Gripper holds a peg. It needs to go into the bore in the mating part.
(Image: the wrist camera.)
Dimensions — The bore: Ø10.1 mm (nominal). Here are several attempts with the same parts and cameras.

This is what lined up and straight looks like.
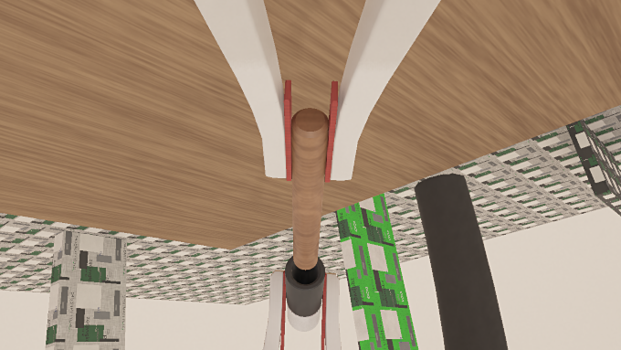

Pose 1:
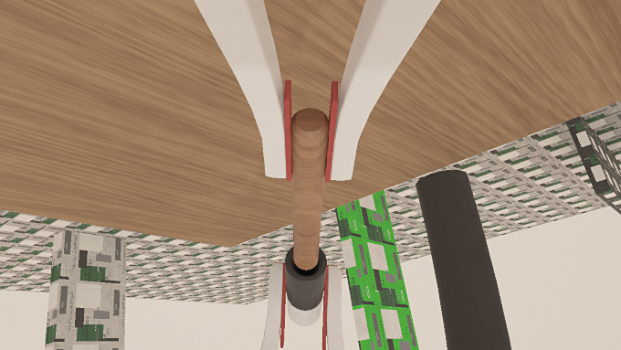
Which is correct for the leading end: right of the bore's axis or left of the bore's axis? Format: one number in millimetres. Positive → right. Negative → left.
0

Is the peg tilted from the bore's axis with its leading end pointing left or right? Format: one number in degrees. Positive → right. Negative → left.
0

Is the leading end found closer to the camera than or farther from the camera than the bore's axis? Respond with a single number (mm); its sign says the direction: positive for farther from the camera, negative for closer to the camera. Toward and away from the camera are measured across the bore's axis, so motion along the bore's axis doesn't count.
0

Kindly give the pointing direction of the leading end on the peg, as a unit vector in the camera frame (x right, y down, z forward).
[0.05, 0.57, 0.82]

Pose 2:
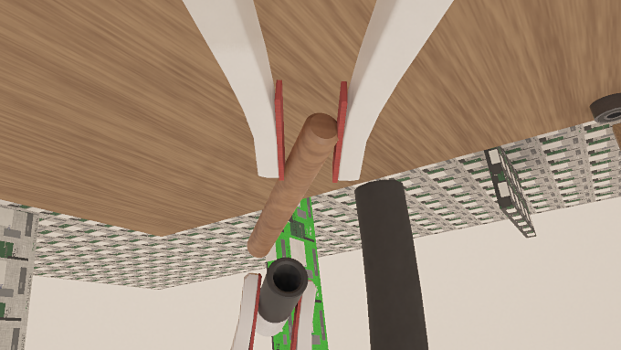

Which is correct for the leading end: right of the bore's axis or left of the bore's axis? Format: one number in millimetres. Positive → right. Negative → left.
-13

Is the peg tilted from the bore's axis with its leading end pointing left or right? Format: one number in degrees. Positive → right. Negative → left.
-5

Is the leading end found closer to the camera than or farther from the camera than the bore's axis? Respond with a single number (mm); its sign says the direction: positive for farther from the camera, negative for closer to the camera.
+5

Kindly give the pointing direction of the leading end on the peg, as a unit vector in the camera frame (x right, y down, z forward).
[-0.20, 0.50, 0.84]

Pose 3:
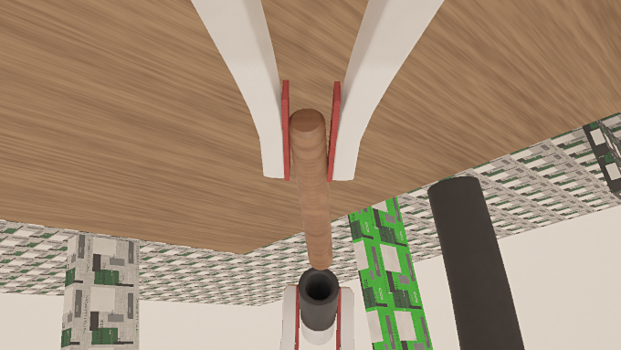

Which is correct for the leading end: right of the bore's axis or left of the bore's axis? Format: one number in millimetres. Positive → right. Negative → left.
0

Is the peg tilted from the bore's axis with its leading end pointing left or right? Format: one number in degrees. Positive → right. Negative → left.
+3

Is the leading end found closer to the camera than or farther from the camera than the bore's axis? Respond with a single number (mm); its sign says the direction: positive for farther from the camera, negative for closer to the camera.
+6

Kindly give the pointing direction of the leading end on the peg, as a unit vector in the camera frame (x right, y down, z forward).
[0.13, 0.57, 0.81]

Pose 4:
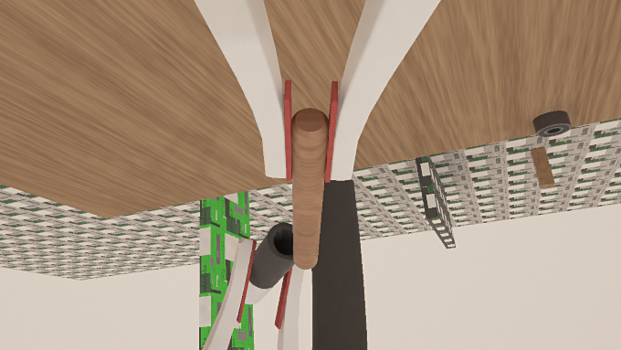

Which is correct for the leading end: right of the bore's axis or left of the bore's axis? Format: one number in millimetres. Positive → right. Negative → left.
+5

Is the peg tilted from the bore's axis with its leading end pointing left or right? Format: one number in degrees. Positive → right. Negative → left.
+19

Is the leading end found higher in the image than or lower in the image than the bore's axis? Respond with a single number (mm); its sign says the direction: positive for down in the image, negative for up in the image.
+8

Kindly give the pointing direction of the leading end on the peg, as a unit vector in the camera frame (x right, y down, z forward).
[0.05, 0.57, 0.82]

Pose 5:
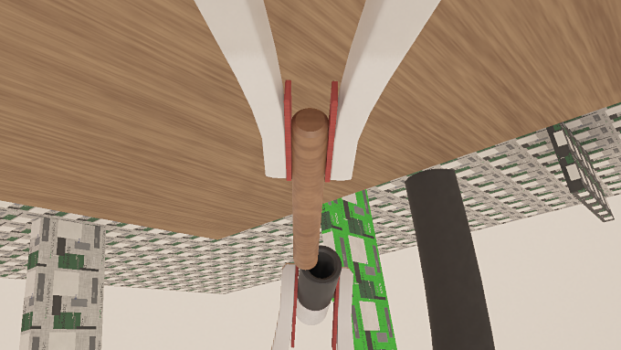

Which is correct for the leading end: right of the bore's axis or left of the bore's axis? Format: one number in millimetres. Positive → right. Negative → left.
-6

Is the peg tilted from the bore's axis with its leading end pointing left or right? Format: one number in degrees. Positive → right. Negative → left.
+3

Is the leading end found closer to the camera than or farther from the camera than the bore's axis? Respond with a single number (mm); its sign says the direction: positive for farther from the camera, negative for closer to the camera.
-2

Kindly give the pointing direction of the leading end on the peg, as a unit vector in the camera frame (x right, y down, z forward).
[0.05, 0.57, 0.82]

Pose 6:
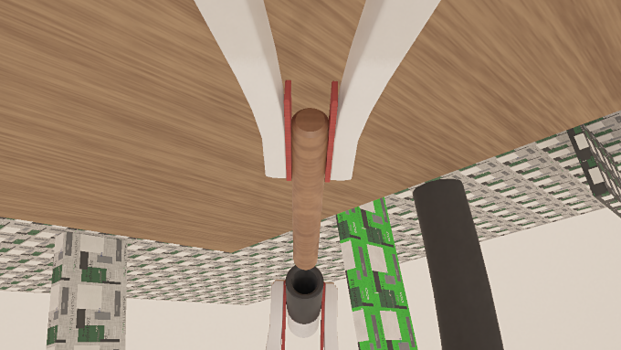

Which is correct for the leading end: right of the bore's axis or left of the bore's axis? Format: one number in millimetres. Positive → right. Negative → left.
0

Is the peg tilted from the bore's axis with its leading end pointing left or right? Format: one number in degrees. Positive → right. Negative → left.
0

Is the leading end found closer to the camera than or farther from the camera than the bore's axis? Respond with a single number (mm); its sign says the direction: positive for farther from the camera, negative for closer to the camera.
0

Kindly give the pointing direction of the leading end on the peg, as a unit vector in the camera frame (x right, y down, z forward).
[0.05, 0.57, 0.82]
